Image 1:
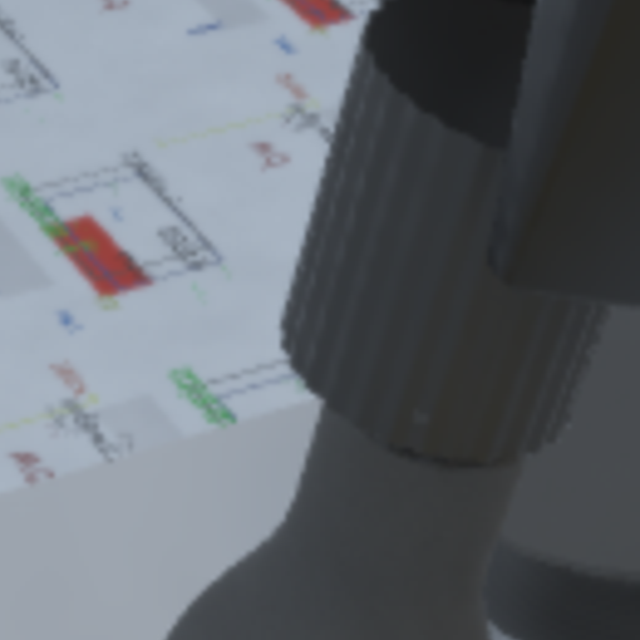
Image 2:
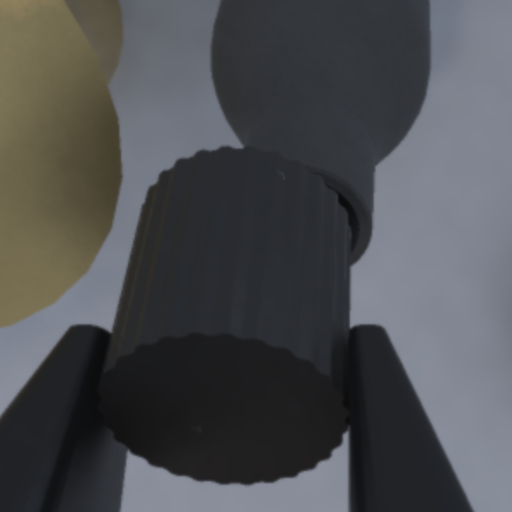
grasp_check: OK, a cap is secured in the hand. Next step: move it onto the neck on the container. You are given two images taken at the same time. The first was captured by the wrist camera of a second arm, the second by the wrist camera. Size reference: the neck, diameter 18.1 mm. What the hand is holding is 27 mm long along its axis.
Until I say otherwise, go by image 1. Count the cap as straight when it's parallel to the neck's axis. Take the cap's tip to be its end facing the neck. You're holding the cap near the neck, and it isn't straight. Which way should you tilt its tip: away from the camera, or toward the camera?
away
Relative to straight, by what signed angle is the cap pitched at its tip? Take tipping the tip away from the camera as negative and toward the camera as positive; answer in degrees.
+2°
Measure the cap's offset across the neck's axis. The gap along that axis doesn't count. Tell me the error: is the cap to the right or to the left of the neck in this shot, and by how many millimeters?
To the left, 1.5 millimeters
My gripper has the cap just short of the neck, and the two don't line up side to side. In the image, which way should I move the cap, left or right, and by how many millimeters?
Right, 1.5 mm
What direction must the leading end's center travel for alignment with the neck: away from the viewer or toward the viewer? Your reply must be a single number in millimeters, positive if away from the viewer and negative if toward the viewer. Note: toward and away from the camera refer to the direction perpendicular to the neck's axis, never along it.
7.2
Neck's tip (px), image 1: (435, 400)
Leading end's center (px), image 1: (426, 368)
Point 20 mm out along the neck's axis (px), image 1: (501, 204)
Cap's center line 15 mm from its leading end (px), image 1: (478, 211)
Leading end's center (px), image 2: (246, 236)
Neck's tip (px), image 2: (301, 228)
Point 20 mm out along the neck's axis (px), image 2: (287, 343)
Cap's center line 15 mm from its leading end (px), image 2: (235, 330)
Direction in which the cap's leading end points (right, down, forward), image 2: [0.01, -0.81, 0.58]
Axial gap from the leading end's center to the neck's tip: 7.6 mm
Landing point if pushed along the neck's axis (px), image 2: (254, 196)
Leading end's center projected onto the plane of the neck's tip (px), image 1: (403, 440)
